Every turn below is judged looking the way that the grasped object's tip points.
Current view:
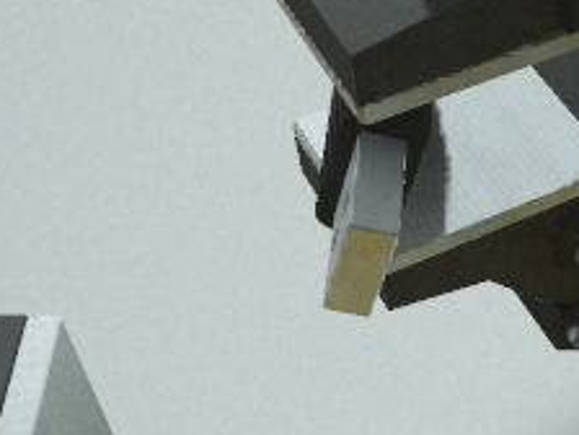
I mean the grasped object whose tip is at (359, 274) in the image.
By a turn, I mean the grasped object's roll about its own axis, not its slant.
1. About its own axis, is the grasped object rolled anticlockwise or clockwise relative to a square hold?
Anticlockwise
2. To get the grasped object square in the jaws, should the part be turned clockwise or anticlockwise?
Clockwise
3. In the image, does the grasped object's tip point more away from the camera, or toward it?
Toward
